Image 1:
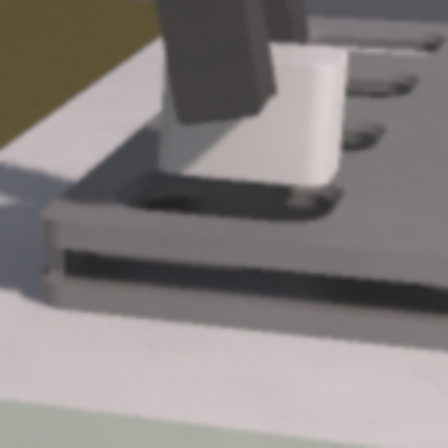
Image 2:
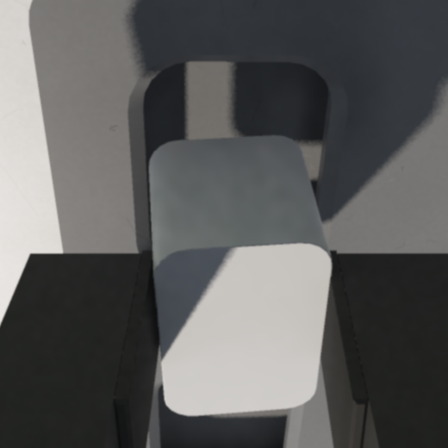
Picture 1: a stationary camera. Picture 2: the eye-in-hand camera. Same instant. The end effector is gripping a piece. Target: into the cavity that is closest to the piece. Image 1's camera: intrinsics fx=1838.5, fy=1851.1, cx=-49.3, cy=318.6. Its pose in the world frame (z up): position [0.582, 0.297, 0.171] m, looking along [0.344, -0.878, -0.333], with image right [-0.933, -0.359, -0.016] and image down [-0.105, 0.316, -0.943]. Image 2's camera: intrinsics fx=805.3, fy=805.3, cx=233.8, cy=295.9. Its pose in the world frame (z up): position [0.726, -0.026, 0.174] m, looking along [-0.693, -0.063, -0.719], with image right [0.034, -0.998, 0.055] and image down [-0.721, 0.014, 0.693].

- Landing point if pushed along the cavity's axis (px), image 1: (247, 198)
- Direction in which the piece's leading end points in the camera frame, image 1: [-0.02, 0.95, 0.30]
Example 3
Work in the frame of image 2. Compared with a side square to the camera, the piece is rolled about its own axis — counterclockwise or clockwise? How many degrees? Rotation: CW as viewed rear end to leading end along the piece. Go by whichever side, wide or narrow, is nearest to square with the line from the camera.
6 degrees clockwise
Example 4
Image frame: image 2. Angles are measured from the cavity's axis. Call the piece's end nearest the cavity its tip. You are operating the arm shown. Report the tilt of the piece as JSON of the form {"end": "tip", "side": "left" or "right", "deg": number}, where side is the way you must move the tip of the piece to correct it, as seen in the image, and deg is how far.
{"end": "tip", "side": "right", "deg": 3}
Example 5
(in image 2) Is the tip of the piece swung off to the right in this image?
No.
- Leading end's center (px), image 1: (248, 168)
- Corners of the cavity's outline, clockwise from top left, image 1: (116, 205), (153, 170), (339, 185), (313, 222)
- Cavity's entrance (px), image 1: (229, 194)
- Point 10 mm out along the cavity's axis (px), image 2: (239, 225)
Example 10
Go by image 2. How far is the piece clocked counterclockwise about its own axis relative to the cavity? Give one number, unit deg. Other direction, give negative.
2
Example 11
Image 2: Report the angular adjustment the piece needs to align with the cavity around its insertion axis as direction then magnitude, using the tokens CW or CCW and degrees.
CW 2
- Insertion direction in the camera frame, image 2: [-0.06, -0.69, 0.72]
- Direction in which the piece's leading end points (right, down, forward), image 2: [-0.10, -0.71, 0.70]
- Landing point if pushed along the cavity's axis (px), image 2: (224, 203)
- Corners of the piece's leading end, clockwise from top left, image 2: (146, 141), (304, 133), (291, 298), (160, 307)
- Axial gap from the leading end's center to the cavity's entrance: 6 mm
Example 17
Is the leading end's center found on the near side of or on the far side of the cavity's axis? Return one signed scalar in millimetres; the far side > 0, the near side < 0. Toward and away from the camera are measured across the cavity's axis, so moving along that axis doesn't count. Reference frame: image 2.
4
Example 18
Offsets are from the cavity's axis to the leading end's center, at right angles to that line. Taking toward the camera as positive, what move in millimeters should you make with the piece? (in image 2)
4 mm
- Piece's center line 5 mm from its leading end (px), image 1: (250, 141)
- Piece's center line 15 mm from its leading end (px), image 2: (237, 300)
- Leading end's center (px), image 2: (226, 227)
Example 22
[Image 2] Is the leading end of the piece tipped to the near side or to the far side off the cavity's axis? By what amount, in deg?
1 degree to the near side
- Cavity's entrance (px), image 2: (235, 182)
